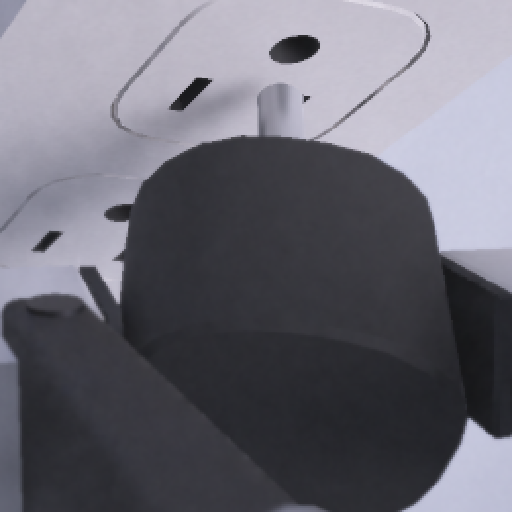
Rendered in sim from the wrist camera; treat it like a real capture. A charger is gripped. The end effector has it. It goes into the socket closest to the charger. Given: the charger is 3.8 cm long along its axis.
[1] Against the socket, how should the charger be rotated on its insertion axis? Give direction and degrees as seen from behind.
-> Clockwise 20°
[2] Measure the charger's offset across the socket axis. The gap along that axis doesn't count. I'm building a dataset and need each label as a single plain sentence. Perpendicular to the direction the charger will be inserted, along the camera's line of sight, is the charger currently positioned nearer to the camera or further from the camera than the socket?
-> It is positioned further from the camera.
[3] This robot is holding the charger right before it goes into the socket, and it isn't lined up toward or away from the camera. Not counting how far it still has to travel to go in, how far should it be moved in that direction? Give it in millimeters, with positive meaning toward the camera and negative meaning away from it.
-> +5 mm
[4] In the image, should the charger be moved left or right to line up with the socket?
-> Right
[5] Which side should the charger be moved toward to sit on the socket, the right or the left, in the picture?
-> right
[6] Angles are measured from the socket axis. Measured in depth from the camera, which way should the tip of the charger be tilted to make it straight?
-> Toward the camera
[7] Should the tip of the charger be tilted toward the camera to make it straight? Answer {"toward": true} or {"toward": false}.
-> {"toward": true}
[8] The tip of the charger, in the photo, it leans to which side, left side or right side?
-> right
